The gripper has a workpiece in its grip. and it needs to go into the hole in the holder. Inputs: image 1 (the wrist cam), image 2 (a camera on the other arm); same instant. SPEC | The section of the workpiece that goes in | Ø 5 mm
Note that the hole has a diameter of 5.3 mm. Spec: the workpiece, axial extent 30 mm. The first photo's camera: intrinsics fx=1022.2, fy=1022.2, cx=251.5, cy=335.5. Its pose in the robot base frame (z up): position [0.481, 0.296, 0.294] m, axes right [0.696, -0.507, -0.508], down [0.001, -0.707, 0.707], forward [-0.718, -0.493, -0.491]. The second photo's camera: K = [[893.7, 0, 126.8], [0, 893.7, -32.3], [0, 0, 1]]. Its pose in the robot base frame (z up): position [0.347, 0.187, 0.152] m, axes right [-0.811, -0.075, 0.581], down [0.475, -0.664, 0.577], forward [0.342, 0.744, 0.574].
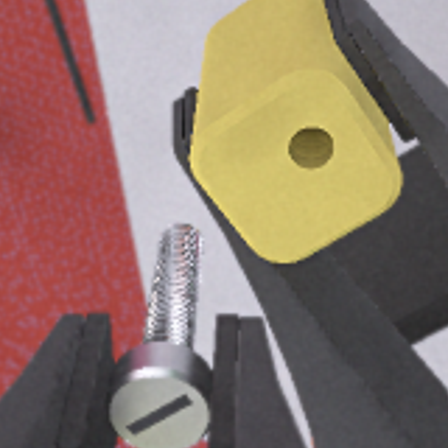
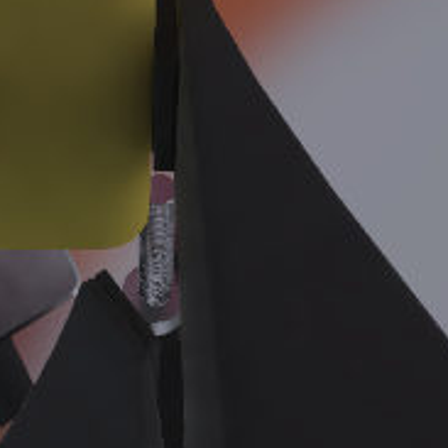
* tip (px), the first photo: [181, 241]
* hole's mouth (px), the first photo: [311, 148]
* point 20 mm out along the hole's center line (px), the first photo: [319, 234]
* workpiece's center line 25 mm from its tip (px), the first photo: [163, 380]
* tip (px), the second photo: [158, 188]
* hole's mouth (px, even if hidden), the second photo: [29, 157]
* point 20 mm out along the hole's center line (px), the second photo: [40, 250]
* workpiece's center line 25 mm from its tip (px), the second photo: [154, 289]
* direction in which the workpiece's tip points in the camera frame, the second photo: [0.00, -0.75, -0.67]
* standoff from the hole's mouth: 11.2 mm
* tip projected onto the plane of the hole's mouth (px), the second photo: [161, 133]
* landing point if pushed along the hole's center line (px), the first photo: [187, 194]
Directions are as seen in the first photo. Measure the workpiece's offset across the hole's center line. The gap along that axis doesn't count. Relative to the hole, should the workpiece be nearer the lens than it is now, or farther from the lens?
Nearer
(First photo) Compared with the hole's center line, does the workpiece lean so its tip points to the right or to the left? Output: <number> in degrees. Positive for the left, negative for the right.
0
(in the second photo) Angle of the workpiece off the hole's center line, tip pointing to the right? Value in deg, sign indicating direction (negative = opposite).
0
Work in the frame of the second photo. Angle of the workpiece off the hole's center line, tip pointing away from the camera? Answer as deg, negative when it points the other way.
0
